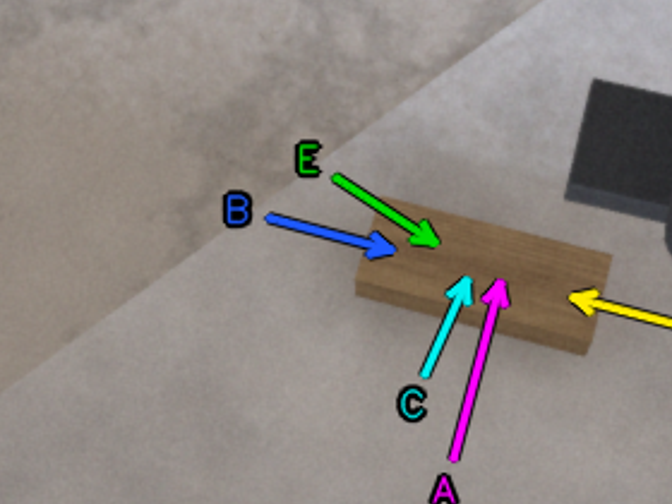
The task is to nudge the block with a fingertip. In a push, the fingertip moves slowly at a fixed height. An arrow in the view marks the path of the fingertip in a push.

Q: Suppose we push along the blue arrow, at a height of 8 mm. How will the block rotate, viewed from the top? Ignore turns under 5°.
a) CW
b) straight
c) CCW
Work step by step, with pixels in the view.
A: The push goes from [269, 218] to [390, 249].
In the view, it goes mostly right.
The center of mass is at [482, 275].
The push's line passes through the center of mass.
Pushing right, through the center of mass, slides it with almost no turn.
Answer: b
